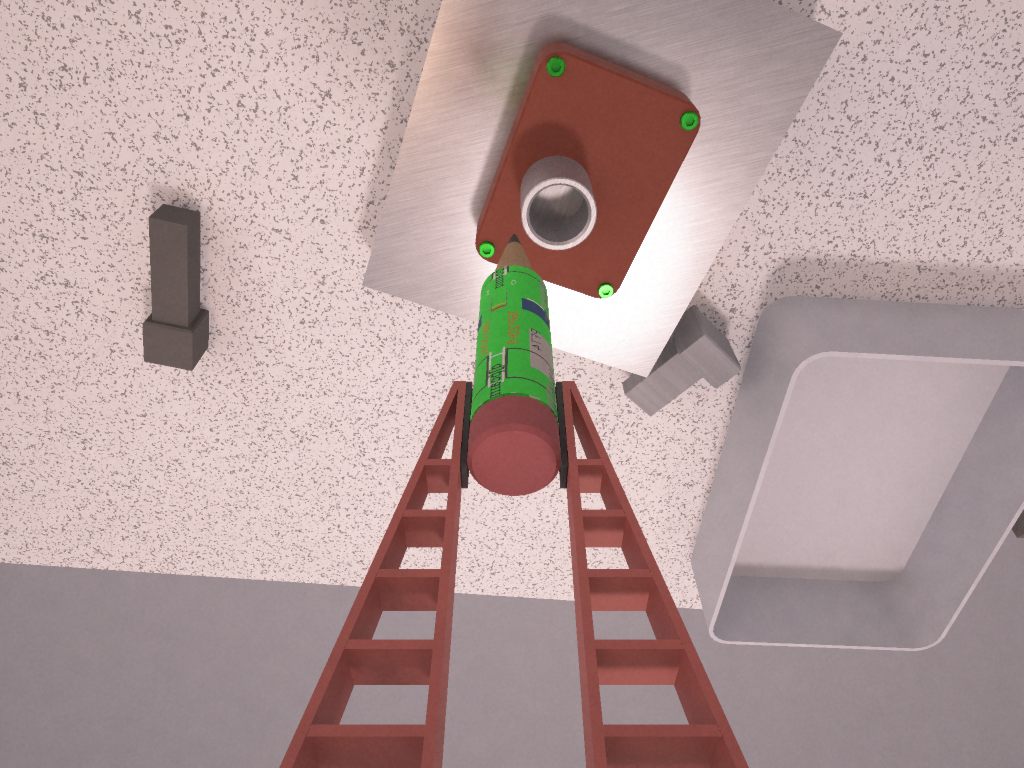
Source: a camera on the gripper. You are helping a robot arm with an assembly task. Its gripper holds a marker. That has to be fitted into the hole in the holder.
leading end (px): x=514, y=236
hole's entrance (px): x=558, y=215
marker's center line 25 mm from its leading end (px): x=514, y=270
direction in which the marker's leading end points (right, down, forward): [0.00, -0.57, 0.82]
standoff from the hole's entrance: 25 mm
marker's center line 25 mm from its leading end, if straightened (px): x=514, y=270
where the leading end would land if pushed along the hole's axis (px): x=514, y=208

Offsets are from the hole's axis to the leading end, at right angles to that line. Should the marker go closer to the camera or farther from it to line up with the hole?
Farther

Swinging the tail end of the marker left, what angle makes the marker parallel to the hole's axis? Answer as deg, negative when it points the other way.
0

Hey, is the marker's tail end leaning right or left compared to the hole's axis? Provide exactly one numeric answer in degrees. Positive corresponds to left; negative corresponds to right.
0
